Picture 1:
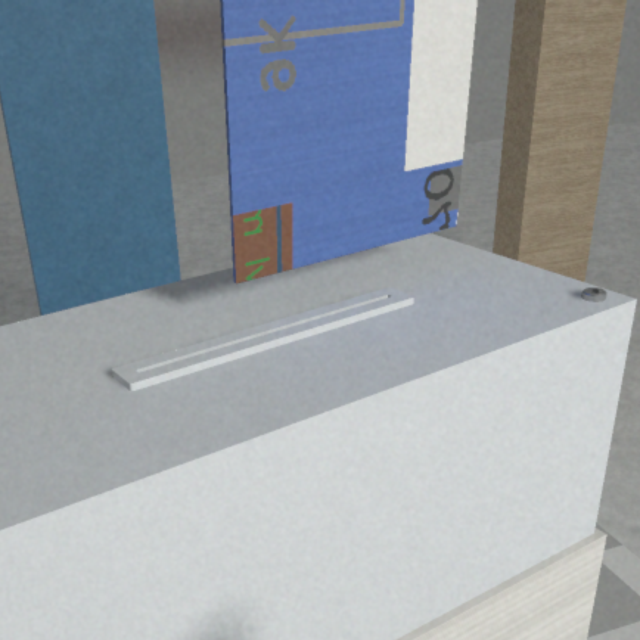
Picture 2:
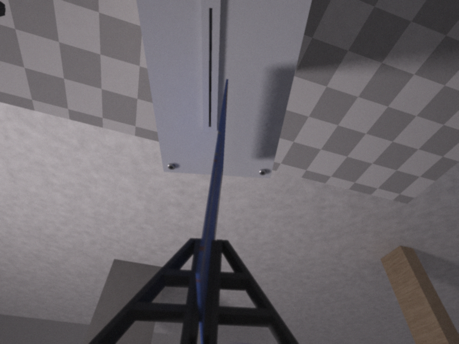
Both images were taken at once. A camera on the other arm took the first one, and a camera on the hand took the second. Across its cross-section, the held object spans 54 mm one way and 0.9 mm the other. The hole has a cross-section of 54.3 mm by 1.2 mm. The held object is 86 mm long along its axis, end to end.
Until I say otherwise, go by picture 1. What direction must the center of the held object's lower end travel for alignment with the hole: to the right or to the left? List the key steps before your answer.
Tip at (353, 252), hole at (273, 330)
Gap along the axis ≈ 7.2 mm
Pushed straight in, it lands at (352, 288)
Its miss has a component of 79.4 px to the right
Scale that way ≈ 5.3 px/mm
Offset = 79.4 / 5.3 = 15.0 mm
Final answer: Left
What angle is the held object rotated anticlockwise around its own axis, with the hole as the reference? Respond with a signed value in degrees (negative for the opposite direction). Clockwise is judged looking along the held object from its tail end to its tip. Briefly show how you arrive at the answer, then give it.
Across its tip, its midline runs from (241, 282) to (450, 227)
Matched to the hole, that would run from (241, 282) to (450, 227)
So it's rolled about 0°
Final answer: 0
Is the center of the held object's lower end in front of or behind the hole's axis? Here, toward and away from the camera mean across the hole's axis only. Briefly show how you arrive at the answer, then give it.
Picture 1: tip at (353, 252), hole at (273, 330)
Picture 2: tip at (224, 131), hole at (210, 76)
Let g be the gap along the axis, d the offset away from picture 1's camera, and s the offset to the right in picture 1
s ≈ 15.0 mm
In picture 1 it looks 14.2 mm out along the axis: 0.92 g + 0.38 d - 0.02 s = 14.2
In picture 2 it looks 11.9 mm across the axis (right is positive): 0.9 d - 0.44 s = 11.9
Solving: g = 7.3 mm, d = 20.6 mm
Final answer: Behind
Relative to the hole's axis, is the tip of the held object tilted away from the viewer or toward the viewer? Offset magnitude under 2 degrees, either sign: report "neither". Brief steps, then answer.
If it were straight, the held object would be seen about 72° from end-on
It's seen about 71° from end-on
Its tail end leans 72 - 71 = 1° toward the viewer, so its tip points away from the viewer
Final answer: neither
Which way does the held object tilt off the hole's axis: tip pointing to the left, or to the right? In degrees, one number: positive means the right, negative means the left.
-1
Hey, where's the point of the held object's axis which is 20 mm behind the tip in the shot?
(356, 146)
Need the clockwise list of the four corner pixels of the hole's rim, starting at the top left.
(141, 368), (383, 295), (387, 297), (144, 370)
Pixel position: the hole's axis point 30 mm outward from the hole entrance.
(266, 157)
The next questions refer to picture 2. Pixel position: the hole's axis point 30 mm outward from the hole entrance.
(203, 111)
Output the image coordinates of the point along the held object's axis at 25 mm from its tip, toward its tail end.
(220, 164)
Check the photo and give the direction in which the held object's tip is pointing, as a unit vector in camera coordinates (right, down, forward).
[0.06, -0.69, 0.72]
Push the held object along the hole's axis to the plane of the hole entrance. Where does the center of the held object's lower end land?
(225, 123)
